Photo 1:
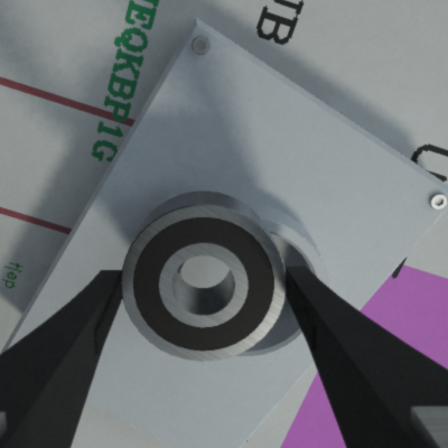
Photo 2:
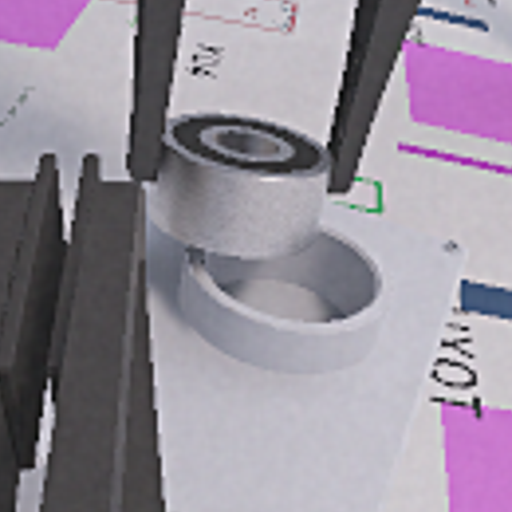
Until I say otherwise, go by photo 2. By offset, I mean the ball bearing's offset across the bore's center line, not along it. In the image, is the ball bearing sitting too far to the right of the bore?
No
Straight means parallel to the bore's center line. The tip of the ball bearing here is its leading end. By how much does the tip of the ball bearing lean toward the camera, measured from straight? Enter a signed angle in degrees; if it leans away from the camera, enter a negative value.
8°
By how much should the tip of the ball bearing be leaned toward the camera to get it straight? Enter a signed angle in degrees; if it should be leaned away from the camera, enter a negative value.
-8°
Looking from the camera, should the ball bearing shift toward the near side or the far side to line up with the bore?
Near side
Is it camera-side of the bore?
No.
